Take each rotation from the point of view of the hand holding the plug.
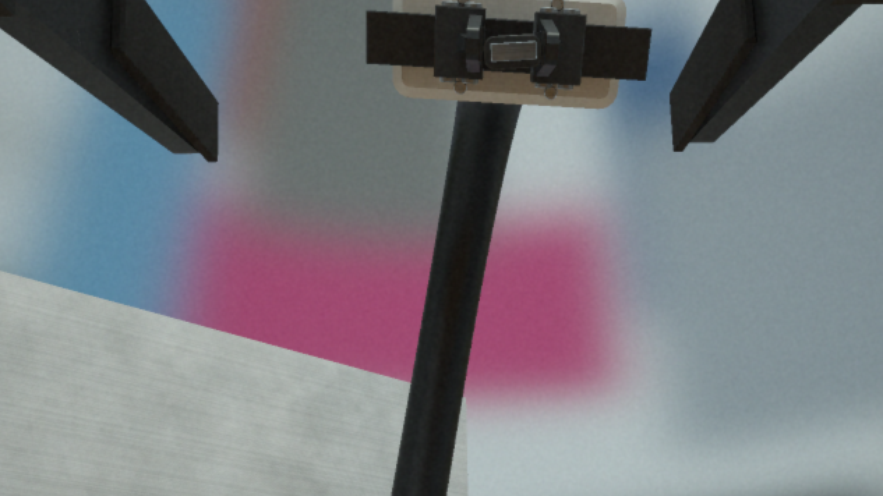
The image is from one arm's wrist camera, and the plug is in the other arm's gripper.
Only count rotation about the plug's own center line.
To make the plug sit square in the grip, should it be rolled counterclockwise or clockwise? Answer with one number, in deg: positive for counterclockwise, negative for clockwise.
6
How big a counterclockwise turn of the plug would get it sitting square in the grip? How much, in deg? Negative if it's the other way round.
6
